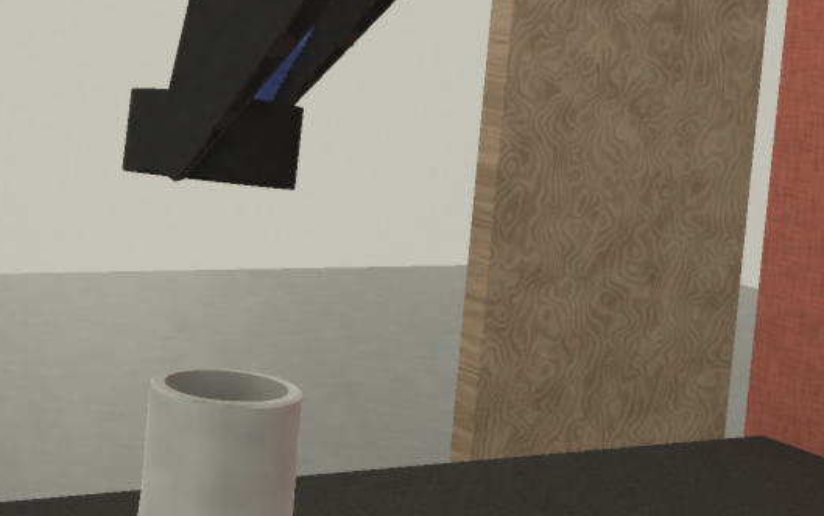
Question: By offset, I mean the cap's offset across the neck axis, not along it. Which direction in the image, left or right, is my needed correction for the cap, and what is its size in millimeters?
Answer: Right, 6.1 mm

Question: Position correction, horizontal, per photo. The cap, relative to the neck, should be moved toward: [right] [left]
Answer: Right

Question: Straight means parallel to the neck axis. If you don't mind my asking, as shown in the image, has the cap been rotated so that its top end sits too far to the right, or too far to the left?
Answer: Its top end sits 2° too far to the right.

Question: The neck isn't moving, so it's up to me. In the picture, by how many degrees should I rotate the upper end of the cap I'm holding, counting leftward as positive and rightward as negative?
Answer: 2°

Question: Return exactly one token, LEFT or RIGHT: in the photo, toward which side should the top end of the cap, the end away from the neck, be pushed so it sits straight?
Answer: LEFT

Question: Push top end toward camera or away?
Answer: toward
